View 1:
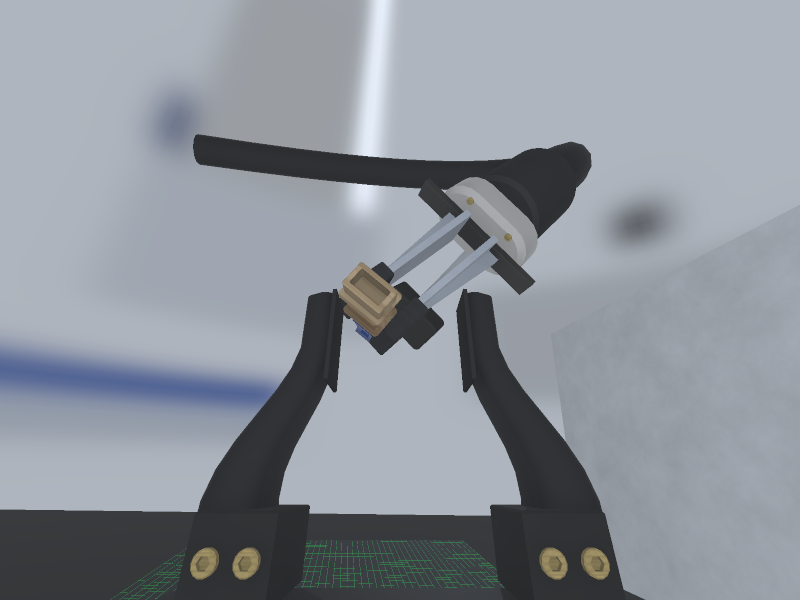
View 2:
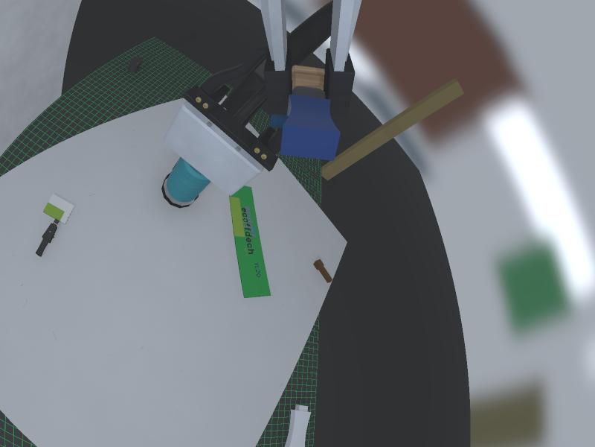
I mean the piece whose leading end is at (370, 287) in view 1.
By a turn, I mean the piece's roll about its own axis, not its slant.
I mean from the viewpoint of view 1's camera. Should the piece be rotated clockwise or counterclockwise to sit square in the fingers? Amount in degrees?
clockwise, 7 deg

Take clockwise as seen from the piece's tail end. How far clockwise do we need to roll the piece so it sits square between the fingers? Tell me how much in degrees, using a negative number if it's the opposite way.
-7
